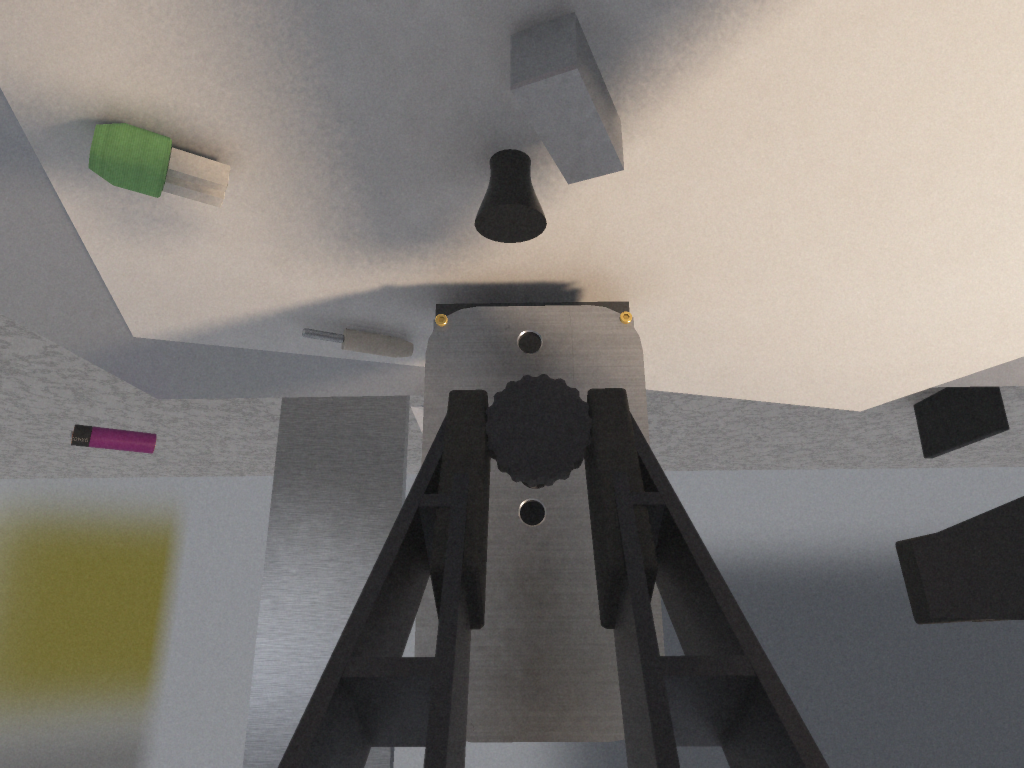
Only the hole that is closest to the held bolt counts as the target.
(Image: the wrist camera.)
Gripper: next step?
It's lined up and straight, so push it straight in.
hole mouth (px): x=532, y=512
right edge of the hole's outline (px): x=544, y=512
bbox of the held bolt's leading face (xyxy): [518, 457, 550, 488]
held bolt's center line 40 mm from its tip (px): x=538, y=431
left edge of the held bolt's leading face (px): x=518, y=472
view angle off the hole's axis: 7.5°

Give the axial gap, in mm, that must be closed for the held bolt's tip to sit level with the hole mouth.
Hard to tell from nearly end-on: about 54 to 78 mm. A side view would help.
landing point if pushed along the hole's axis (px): x=532, y=511
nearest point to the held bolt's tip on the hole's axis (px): x=534, y=473
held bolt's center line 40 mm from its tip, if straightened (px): x=537, y=431
